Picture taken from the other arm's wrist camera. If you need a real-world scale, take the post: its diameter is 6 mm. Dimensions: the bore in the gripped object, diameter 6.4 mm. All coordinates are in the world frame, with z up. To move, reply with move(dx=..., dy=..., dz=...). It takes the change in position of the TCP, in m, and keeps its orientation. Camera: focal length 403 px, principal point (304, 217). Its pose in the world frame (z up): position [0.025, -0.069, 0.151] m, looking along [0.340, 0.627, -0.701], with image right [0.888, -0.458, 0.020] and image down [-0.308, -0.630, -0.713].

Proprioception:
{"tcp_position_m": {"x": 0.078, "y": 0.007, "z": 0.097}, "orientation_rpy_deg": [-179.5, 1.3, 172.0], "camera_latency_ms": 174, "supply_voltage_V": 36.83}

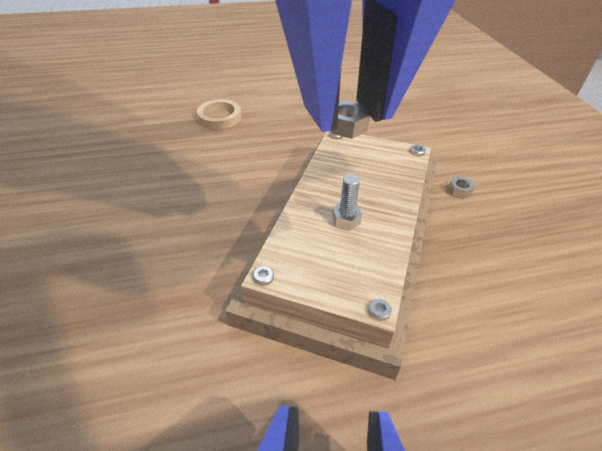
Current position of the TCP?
{"x": 0.078, "y": 0.007, "z": 0.097}
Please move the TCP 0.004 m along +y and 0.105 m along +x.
move(dx=0.105, dy=0.004, dz=0.000)
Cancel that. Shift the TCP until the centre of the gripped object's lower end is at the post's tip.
move(dx=0.012, dy=0.010, dz=-0.029)
